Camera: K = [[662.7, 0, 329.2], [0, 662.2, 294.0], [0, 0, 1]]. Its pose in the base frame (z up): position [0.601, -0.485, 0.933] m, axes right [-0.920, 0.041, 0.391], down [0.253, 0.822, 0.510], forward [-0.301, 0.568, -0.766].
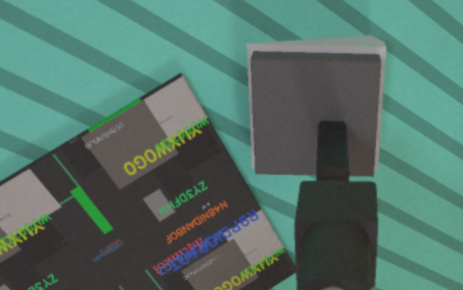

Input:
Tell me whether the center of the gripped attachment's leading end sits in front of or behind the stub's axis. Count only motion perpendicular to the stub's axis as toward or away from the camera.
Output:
in front

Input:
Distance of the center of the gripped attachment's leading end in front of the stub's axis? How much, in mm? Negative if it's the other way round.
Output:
1.4

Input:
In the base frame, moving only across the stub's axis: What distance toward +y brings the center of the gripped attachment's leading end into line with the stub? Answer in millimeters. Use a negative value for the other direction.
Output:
1.4

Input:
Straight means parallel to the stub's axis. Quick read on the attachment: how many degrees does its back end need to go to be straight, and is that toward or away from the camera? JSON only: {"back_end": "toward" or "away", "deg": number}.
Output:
{"back_end": "toward", "deg": 5.7}

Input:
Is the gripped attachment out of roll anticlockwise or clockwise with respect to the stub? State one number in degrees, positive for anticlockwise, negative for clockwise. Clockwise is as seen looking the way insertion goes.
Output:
1.4

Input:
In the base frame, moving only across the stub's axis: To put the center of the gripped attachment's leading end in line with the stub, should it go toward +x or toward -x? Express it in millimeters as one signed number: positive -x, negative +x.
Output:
-1.4

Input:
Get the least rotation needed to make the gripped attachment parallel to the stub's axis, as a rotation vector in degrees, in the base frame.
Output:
[5, -2, -2]

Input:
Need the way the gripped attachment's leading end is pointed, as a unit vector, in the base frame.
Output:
[-0.43, -0.07, -0.90]

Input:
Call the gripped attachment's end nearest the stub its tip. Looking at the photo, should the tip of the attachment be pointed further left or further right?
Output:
It should be pointed further left.

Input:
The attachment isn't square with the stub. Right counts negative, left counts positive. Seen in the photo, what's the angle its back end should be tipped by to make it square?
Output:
-2.2°
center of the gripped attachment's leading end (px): [338, 213]
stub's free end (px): [332, 185]
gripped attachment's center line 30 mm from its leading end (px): [335, 273]
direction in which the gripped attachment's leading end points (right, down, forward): [0.04, -0.63, 0.78]
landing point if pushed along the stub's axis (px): [337, 181]
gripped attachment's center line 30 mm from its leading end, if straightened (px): [339, 264]
